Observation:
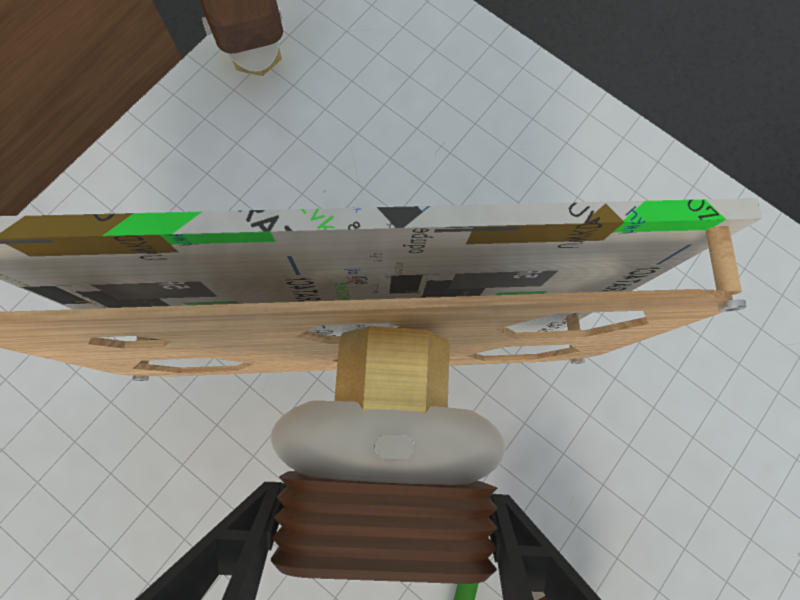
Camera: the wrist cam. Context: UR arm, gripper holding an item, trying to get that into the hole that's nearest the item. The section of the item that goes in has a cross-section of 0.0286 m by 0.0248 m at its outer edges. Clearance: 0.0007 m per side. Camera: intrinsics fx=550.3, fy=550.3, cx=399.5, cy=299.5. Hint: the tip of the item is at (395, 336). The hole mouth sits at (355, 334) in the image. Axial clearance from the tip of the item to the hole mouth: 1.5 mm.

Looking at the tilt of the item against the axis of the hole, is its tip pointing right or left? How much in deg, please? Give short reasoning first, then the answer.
Tip at (395, 336)
50 mm back along its center line: (383, 544)
If it were straight, that would be at (404, 544)
The difference has a component of 20.6 px left
At about 4.22 px/mm, that's 20.6 / 4.22 = 4.9 mm
Its back end leans asin(4.9 / 50) = 6° that way, so its tip points right
Final answer: right, 6°
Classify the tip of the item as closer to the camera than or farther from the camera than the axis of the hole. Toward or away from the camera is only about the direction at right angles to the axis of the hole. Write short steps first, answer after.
Tip at (395, 336), hole at (355, 334)
Gap along the axis ≈ 1.5 mm
Pushed straight in, it lands at (395, 330)
Its miss has a component of 2.5 px closer to the camera
Scale that way ≈ 0.68 px/mm
Offset = 2.5 / 0.68 = 3.7 mm
Final answer: closer
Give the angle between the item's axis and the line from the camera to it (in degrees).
80°
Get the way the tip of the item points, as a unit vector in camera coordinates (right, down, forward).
[0.05, -0.97, 0.24]
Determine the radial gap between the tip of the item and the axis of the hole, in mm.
10.9 mm
